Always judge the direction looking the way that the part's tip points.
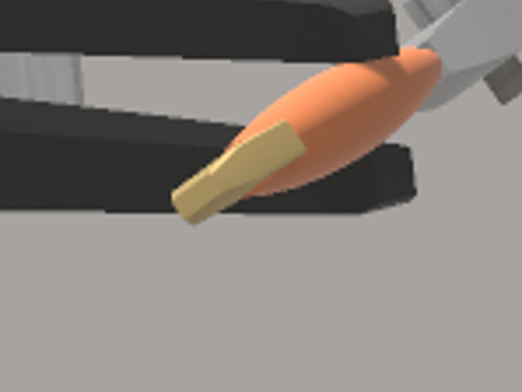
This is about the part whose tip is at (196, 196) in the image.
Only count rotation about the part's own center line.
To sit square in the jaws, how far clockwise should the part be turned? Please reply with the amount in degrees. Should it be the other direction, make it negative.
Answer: -30
